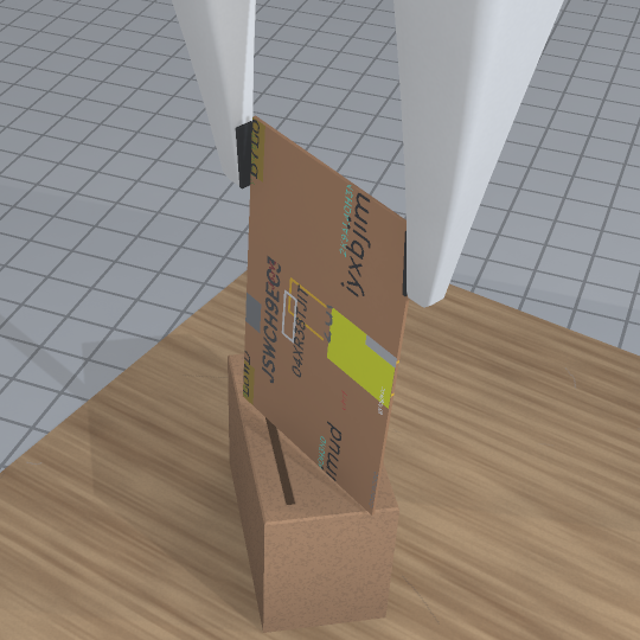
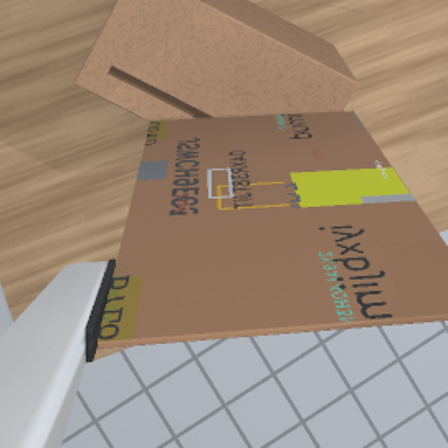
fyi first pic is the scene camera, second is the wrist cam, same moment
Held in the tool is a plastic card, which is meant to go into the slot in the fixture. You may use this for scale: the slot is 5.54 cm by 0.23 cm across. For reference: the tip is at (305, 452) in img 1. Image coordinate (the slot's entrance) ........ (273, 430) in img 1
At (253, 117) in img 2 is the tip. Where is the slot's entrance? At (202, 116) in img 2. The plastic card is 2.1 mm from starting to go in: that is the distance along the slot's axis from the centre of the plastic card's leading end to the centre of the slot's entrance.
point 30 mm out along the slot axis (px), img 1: (274, 344)
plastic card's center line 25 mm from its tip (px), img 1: (311, 382)
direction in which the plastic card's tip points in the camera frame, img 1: [-0.04, 0.71, 0.70]
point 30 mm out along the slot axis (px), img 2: (195, 163)
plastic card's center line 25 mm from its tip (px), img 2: (261, 154)
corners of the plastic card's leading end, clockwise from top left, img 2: (155, 120), (348, 111), (348, 114), (155, 123)
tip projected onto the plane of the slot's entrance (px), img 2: (253, 114)
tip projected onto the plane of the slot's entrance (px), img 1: (305, 458)

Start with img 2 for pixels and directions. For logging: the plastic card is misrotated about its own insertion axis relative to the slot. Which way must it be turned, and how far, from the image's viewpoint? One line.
clockwise 29 degrees

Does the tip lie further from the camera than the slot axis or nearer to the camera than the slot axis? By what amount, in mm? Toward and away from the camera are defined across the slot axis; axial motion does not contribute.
1 mm nearer

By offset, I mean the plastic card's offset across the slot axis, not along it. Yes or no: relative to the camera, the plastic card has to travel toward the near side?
No

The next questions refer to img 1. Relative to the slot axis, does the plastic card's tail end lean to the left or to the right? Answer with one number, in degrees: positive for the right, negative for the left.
2

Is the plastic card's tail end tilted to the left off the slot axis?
no
